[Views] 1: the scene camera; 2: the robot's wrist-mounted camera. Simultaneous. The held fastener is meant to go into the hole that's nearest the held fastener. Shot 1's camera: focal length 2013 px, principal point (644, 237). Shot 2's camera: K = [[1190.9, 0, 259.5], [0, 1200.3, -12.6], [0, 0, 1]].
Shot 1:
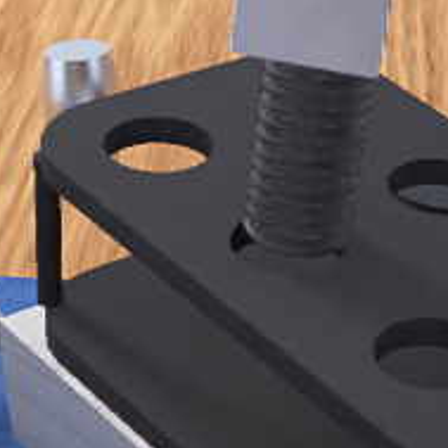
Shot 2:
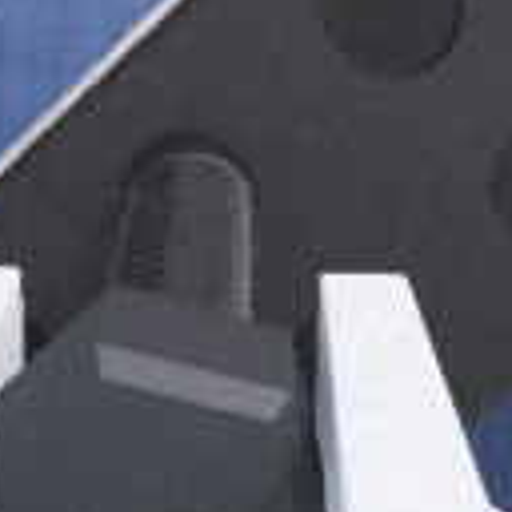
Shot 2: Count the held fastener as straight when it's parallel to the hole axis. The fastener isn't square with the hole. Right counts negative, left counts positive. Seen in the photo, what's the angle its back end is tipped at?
-4.0°
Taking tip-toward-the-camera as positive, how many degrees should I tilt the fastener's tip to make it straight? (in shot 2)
-2.6 degrees
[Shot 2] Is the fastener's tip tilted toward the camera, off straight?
Yes.
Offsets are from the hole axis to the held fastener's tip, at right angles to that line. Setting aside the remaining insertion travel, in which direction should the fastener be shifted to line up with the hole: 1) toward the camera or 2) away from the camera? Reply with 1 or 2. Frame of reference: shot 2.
1
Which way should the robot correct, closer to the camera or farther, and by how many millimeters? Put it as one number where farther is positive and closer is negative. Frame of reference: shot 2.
-1.1 mm
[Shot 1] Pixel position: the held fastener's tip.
(297, 231)
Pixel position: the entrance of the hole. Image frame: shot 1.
(288, 241)
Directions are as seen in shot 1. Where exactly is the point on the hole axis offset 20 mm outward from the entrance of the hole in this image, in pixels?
(293, 147)
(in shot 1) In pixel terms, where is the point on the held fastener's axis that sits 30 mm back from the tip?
(317, 85)
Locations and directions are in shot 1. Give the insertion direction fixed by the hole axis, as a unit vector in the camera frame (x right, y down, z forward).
[-0.14, 0.84, 0.53]
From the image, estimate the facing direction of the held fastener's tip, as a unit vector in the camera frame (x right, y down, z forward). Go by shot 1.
[-0.20, 0.86, 0.48]
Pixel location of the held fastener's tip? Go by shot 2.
(192, 211)
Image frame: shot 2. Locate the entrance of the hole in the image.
(188, 197)
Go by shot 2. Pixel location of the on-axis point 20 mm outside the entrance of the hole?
(171, 247)
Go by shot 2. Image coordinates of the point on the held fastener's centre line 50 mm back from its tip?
(166, 399)
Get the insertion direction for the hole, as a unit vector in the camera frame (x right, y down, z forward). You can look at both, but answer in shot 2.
[0.05, -0.16, 0.99]
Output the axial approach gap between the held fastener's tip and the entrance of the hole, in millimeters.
1.9 mm
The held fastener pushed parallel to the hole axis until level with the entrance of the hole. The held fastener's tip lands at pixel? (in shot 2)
(194, 207)
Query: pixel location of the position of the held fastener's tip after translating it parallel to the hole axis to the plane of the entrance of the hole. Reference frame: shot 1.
(296, 240)
